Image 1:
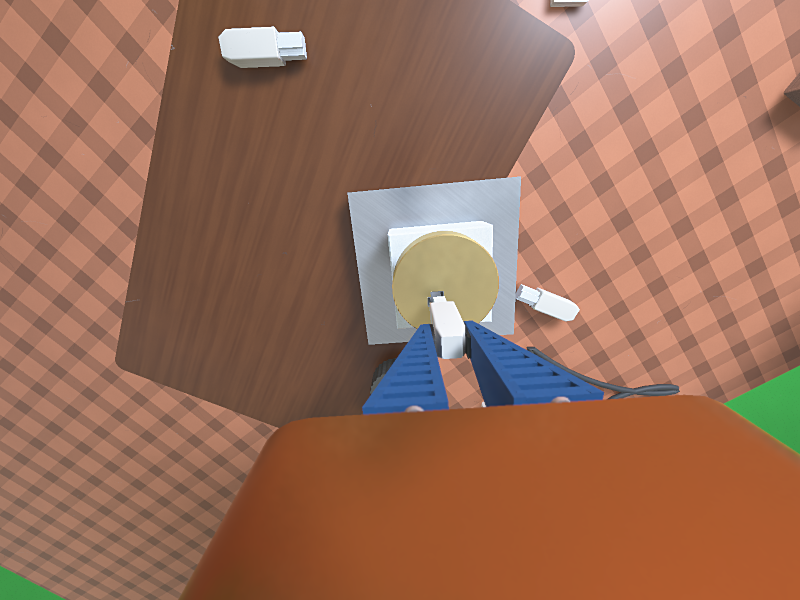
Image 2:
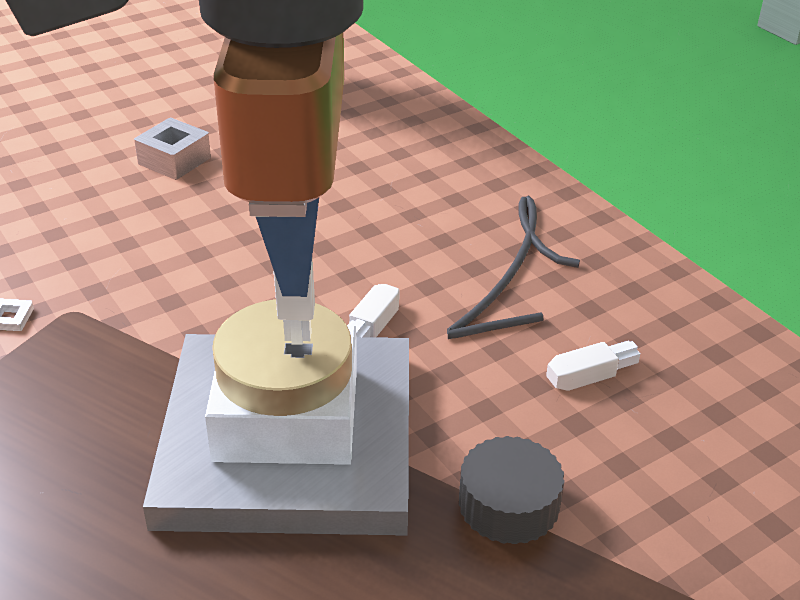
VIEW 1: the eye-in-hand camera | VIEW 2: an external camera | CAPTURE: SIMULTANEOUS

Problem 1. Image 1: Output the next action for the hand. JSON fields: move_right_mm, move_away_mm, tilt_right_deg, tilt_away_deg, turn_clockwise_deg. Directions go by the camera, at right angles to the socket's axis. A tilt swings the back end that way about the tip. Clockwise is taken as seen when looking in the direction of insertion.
{"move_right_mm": -0.1, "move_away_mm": -0.2, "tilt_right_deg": 0, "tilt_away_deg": 1, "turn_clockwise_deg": 0}
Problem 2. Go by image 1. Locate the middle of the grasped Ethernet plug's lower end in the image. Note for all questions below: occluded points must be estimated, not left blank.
(439, 305)
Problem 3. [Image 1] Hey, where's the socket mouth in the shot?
(437, 301)
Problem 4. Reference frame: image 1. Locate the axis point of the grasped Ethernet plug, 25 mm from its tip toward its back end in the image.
(444, 323)
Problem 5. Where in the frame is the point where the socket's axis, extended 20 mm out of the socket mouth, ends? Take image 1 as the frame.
(441, 313)
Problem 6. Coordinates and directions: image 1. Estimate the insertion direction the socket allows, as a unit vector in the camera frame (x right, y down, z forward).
[0.01, -0.34, 0.94]
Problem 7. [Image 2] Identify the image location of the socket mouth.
(298, 348)
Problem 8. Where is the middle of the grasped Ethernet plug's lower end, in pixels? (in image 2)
(298, 336)
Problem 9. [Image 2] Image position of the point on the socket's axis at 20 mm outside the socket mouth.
(296, 315)
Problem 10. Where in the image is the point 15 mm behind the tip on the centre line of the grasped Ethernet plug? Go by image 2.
(296, 311)
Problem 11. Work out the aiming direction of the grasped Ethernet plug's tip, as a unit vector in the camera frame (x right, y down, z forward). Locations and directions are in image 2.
[-0.01, 0.78, 0.63]
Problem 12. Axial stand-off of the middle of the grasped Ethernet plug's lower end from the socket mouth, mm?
7.2 mm
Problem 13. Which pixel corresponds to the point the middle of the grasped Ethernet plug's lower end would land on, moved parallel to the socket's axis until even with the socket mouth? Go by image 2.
(298, 348)
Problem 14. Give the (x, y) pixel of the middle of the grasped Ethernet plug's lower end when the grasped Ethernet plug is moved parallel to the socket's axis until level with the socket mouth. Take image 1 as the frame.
(437, 301)
